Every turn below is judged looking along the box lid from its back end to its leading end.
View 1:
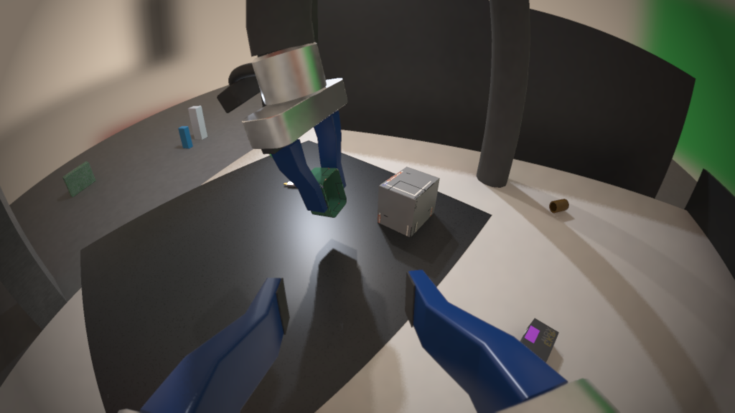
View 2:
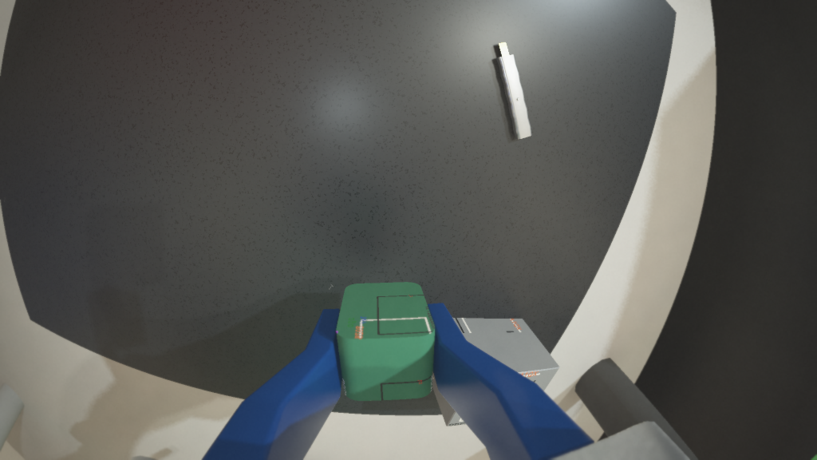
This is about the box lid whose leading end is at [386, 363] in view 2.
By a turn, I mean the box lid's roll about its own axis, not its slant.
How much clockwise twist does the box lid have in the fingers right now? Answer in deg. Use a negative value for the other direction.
0
